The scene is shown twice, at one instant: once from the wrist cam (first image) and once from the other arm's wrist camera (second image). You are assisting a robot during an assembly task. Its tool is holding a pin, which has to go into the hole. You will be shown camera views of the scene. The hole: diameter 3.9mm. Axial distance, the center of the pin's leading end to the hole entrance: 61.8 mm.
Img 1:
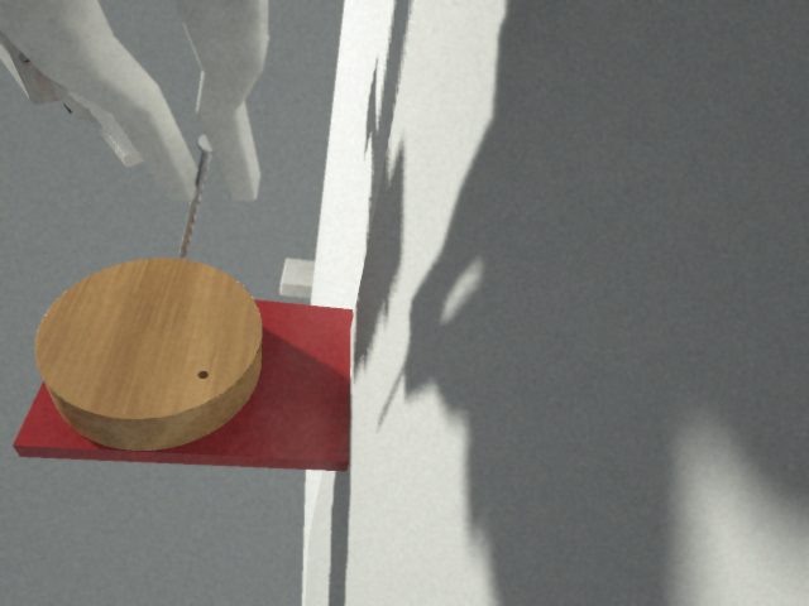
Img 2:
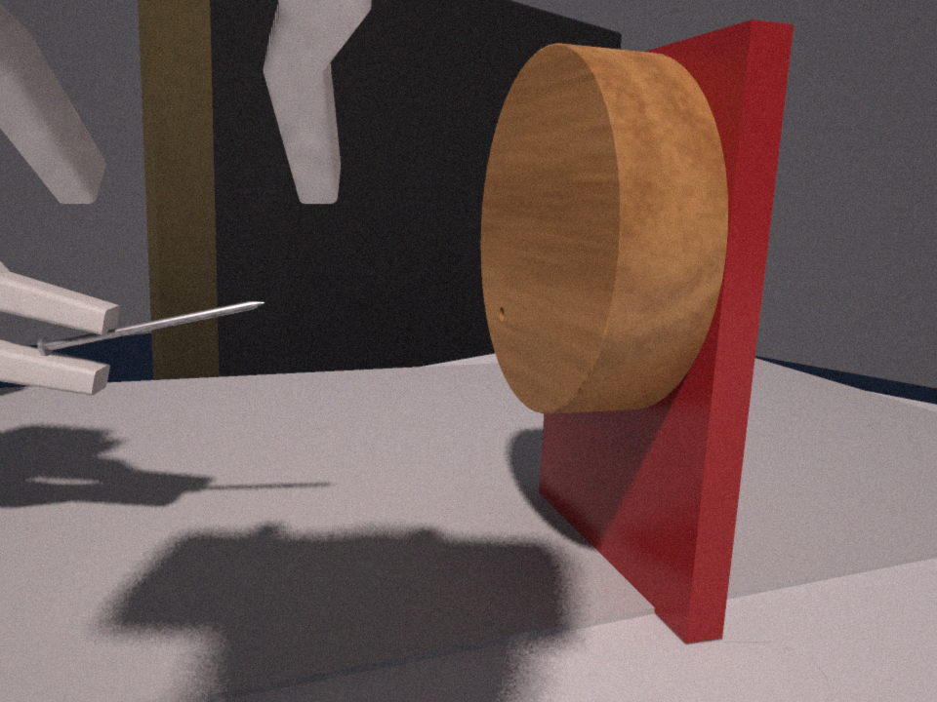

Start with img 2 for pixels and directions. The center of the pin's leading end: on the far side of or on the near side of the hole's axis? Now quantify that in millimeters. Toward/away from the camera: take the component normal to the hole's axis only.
Near side, 1 mm
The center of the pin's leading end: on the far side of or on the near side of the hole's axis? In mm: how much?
Near side, 1 mm
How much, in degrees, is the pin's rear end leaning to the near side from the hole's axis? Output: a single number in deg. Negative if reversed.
-18
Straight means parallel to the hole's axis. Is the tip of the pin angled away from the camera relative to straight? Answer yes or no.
no
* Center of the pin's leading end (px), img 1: (181, 258)
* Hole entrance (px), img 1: (203, 374)
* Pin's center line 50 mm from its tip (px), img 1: (205, 158)
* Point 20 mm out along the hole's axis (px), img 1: (200, 343)
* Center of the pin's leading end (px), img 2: (264, 302)
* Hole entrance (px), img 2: (501, 313)
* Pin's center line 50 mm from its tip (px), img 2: (66, 342)
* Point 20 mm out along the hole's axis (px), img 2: (429, 314)
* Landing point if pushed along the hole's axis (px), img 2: (502, 302)
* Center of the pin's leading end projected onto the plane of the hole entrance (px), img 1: (194, 373)
